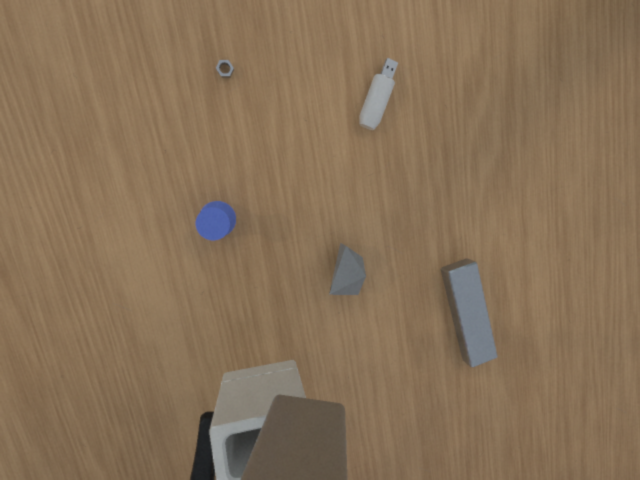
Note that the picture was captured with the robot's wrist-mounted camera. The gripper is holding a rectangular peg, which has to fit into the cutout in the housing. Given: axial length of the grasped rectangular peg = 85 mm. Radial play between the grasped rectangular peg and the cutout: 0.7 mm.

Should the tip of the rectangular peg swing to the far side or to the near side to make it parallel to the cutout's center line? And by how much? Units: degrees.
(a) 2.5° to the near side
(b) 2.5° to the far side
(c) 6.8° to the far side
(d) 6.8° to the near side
a

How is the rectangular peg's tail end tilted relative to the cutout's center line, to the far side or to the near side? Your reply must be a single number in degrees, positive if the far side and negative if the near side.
-2.5

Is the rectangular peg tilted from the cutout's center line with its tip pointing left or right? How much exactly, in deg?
Right, 12.5°

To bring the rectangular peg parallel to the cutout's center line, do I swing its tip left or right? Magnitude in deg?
Left, 12.5°

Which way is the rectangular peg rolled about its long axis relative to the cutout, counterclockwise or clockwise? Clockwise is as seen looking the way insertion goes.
Clockwise

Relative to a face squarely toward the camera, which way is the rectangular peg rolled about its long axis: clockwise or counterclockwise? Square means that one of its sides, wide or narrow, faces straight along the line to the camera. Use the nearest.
Counterclockwise

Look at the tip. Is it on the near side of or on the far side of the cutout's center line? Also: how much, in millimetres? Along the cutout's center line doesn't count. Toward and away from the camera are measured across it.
Near side, 11.2 mm

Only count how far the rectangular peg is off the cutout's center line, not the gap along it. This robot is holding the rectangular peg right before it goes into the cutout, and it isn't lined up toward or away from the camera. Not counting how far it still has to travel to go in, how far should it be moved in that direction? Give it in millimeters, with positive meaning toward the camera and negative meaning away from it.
-11.2 mm
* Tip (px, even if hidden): (307, 418)
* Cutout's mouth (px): (264, 451)
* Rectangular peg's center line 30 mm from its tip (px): (297, 474)
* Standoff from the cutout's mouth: 5.2 mm
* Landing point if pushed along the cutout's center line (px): (305, 410)
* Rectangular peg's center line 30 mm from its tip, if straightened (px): (322, 475)
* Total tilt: 12.7°
